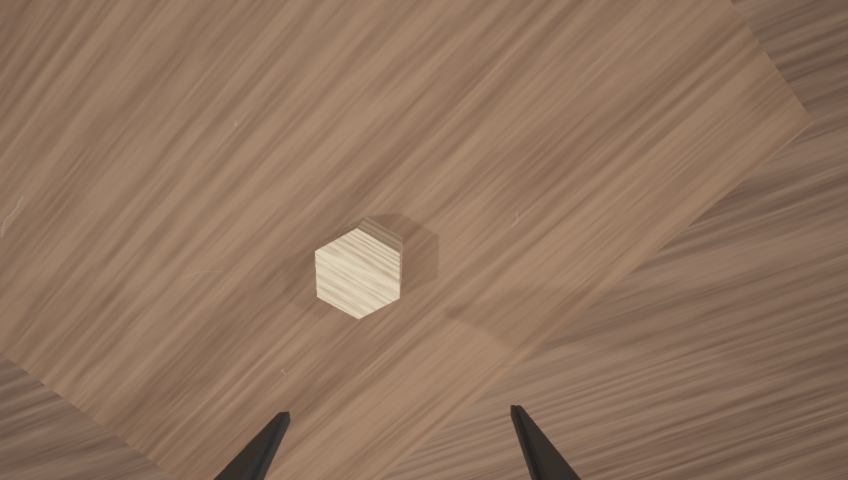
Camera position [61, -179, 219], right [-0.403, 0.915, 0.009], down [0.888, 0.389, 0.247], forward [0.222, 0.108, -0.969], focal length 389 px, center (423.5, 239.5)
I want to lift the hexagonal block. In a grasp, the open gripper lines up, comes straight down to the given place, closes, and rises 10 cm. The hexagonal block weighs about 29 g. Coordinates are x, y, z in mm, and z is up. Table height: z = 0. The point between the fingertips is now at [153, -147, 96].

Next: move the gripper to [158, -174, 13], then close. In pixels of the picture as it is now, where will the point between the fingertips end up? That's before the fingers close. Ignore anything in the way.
[361, 305]

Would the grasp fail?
Yes
